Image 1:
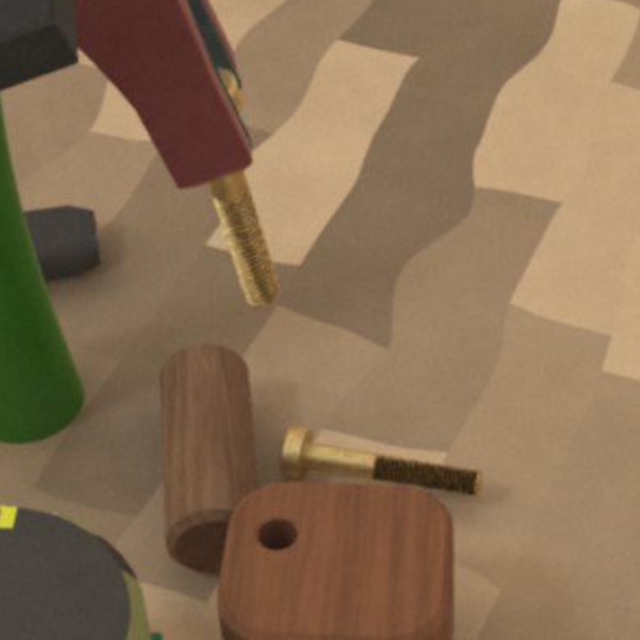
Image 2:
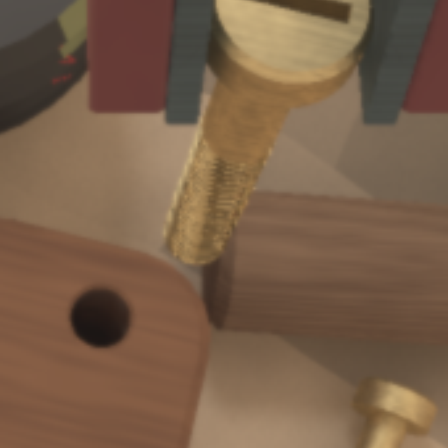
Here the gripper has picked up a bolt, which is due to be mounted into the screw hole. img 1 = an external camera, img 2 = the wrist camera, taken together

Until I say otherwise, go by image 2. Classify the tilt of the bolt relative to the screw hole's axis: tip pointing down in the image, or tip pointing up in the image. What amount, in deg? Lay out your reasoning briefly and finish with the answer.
Tip at [195, 235]
30 mm back along its center line: [257, 85]
If it were straight, that would be at [258, 144]
The difference has a component of 61.1 px up in the image
At about 13.47 px/mm, that's 61.1 / 13.47 = 4.5 mm
Its back end leans asin(4.5 / 30) = 9° that way, so its tip points down in the image
So: 9° down
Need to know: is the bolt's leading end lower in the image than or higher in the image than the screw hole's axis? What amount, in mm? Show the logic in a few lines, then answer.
Tip at [195, 235], screw hole at [101, 317]
Gap along the axis ≈ 56.6 mm
Pushed straight in, it lands at [125, 333]
Its miss has a component of 16.2 px down in the image
Scale that way ≈ 8.0 px/mm
Offset = 16.2 / 8.0 = 2.0 mm
So: 2.0 mm lower
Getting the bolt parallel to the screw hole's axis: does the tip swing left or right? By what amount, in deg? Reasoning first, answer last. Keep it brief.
Tip at [195, 235]
30 mm back along its center line: [257, 85]
If it were straight, that would be at [258, 144]
The difference has a component of 0.8 px right
At about 13.72 px/mm, that's 0.8 / 13.72 = 0.1 mm
Its back end leans asin(0.1 / 30) = 0° that way
So: 0°
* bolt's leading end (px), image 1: [263, 294]
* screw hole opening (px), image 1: [277, 533]
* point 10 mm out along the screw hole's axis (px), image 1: [273, 497]
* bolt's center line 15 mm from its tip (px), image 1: [241, 226]
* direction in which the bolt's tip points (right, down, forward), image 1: [0.18, 0.66, 0.72]
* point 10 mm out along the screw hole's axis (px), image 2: [109, 303]
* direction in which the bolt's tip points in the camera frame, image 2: [-0.08, 0.28, 0.96]
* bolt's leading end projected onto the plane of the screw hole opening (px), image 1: [286, 519]
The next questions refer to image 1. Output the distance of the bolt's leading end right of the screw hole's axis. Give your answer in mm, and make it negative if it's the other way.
1.9
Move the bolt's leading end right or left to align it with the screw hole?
left
